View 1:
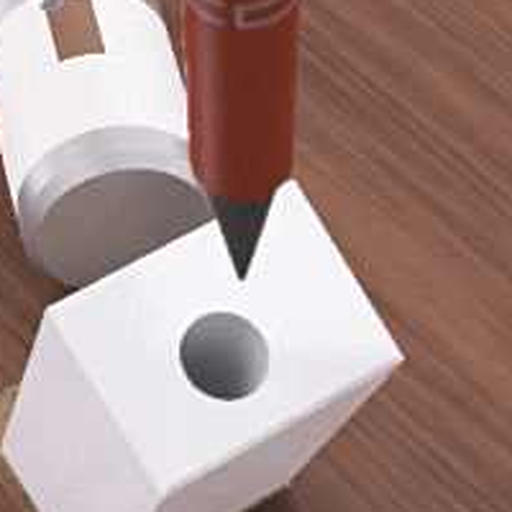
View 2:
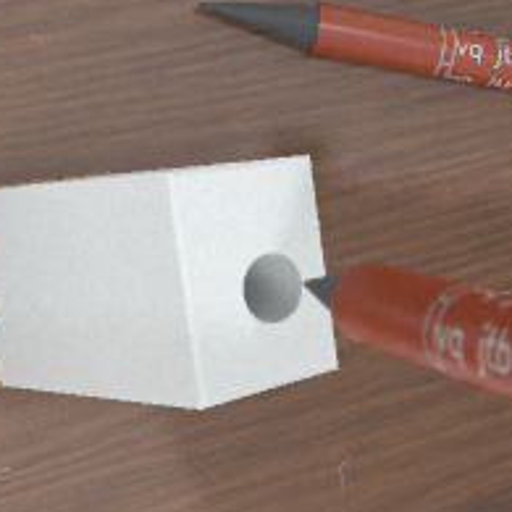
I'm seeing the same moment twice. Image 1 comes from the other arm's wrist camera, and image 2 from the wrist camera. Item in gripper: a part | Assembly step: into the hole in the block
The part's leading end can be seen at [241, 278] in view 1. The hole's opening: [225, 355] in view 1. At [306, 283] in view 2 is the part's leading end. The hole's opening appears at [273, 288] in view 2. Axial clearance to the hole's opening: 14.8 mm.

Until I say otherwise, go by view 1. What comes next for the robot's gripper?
Tilt the part's tail end 12 degrees right and 12 degrees down in the image, pivoting on its leading end. Shift the part 1.1 mm right and 4.6 mm down in the image. Then push it straight in.
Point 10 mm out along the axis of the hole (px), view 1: [241, 330]
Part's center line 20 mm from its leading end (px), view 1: [241, 175]
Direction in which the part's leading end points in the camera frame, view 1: [-0.08, 0.35, 0.93]
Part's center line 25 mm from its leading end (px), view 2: [376, 304]
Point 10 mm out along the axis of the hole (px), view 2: [311, 288]
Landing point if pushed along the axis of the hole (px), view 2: [248, 283]
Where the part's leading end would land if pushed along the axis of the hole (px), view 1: [217, 319]
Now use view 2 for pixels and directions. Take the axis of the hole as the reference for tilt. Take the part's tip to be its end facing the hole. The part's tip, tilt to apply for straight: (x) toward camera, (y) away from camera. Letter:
x
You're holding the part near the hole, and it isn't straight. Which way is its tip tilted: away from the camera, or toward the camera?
away
